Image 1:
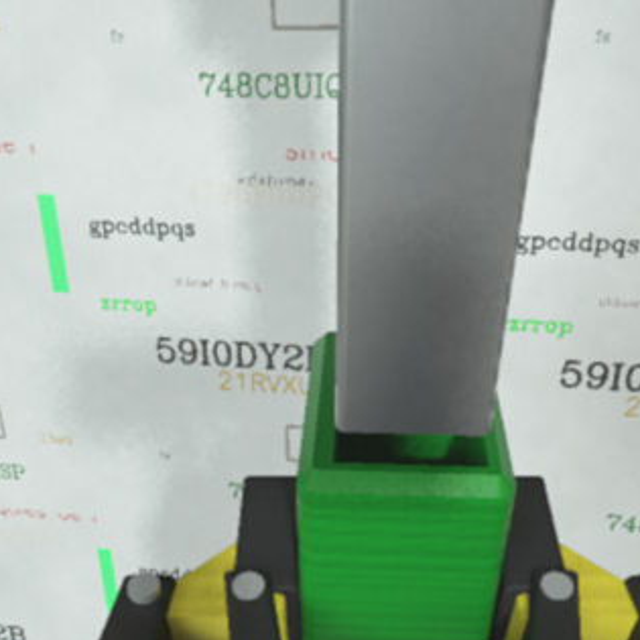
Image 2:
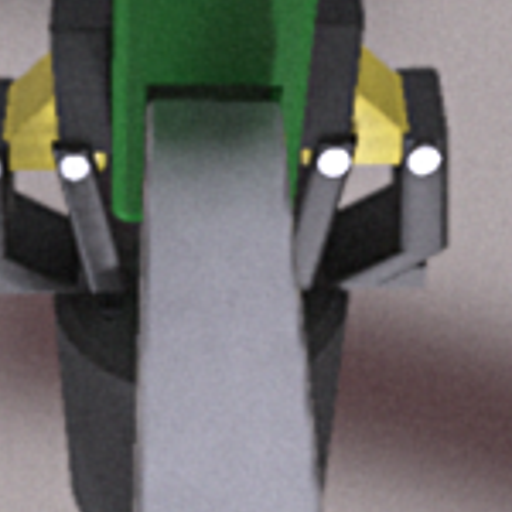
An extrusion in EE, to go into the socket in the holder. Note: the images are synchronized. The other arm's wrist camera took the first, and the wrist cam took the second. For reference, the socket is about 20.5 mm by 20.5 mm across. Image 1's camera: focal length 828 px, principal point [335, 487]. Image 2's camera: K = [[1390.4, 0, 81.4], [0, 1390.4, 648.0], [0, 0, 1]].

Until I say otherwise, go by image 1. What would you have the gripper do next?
It's lined up and straight, so slide it straight in.
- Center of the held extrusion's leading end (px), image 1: [410, 391]
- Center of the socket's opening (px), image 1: [408, 420]
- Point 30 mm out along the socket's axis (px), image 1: [424, 210]
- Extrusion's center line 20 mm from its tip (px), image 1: [421, 252]
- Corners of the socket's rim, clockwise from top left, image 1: [338, 379], [475, 383], [489, 467], [332, 462]
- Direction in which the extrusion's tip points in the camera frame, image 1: [-0.01, 0.77, 0.63]
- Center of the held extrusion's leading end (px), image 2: [210, 164]
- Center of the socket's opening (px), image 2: [209, 148]
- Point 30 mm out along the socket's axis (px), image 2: [213, 257]
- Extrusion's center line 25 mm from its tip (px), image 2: [213, 256]
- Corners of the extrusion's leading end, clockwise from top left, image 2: [146, 100], [283, 102], [270, 224], [142, 222]
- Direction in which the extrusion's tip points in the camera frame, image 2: [0.05, -0.75, 0.66]
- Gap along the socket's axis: 4.9 mm
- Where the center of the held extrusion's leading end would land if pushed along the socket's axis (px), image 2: [209, 148]
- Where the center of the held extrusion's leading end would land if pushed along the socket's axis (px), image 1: [408, 420]
